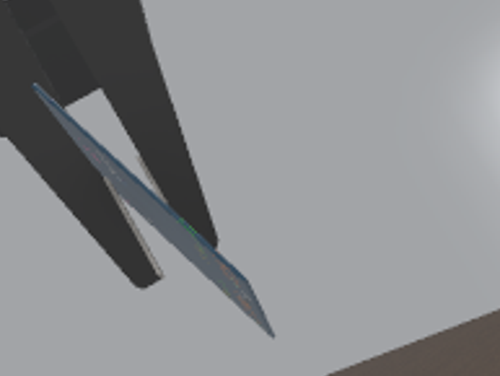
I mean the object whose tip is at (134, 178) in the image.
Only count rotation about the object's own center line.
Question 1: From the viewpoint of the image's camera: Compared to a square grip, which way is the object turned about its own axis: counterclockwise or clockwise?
counterclockwise
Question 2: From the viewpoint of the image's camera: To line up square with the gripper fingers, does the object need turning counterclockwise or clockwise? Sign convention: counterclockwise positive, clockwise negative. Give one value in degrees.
-17
